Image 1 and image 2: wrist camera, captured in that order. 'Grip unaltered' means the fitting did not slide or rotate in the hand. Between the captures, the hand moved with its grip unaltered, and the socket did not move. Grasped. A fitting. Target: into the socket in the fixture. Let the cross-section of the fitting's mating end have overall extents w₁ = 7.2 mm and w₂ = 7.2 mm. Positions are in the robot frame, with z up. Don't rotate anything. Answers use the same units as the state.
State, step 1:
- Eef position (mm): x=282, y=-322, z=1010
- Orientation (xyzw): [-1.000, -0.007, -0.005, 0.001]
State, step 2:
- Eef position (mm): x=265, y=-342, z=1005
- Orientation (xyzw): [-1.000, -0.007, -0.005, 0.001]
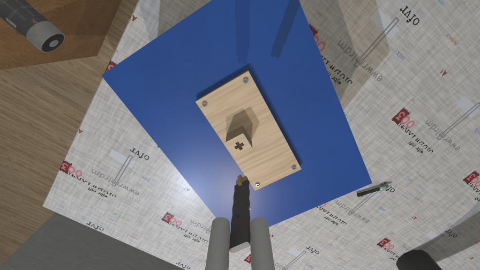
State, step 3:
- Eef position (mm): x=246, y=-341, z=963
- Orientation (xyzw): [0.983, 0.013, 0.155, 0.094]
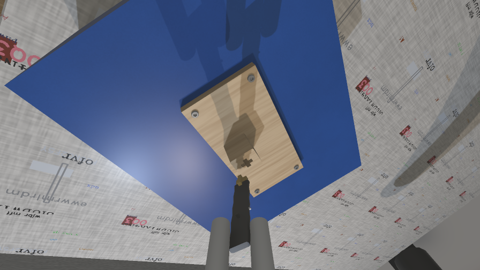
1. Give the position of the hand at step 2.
x=265, y=-342, z=1005
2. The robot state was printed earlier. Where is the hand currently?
x=246, y=-341, z=963
